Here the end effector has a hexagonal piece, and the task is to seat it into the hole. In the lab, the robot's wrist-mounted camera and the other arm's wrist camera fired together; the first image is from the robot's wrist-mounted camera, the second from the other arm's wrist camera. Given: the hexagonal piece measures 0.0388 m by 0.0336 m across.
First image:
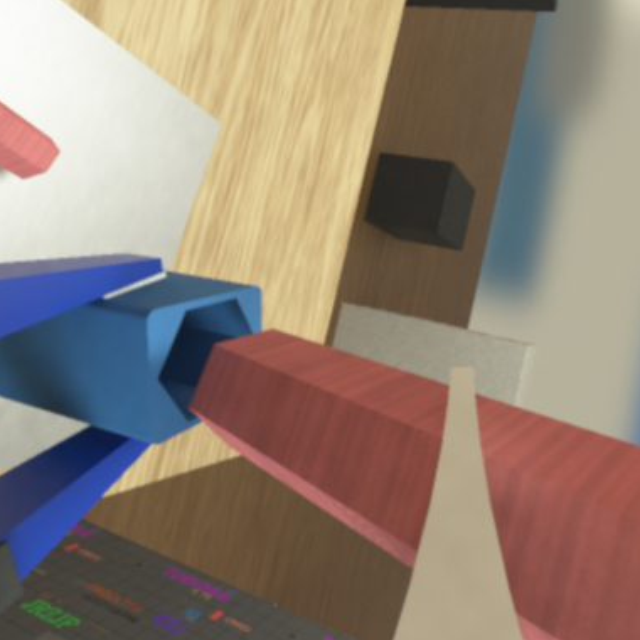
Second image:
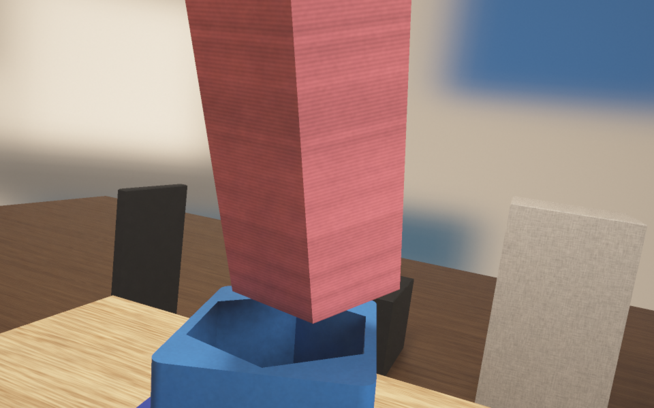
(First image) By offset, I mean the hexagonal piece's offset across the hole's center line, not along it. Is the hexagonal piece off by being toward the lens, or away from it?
Away from the lens, 4 mm.
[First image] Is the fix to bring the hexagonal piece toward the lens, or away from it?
Toward the lens, 4 mm.
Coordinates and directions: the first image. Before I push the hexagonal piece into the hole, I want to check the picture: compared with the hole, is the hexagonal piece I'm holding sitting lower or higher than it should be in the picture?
lower
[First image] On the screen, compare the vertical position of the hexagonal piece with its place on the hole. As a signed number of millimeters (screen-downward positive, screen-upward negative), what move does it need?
-6 mm
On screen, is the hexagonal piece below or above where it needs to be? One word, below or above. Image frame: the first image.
below
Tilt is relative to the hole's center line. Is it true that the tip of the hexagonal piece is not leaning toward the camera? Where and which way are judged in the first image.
Yes
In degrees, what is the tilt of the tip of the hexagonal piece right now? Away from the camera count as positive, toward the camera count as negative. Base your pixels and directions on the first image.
+21°
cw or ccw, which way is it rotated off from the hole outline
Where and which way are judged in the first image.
ccw
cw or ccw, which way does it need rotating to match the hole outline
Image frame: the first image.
cw
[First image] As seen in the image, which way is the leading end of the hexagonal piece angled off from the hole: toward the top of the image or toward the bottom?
top
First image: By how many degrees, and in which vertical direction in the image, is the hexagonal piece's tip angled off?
6° up
